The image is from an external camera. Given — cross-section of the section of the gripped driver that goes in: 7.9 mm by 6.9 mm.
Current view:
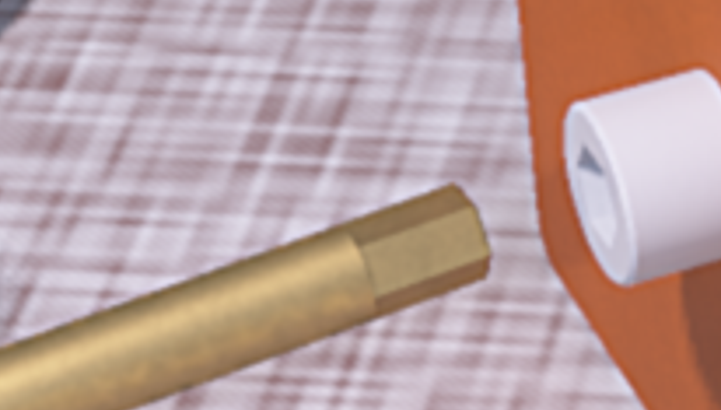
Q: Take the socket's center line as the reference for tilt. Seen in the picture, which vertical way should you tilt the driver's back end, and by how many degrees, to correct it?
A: Up, 4°
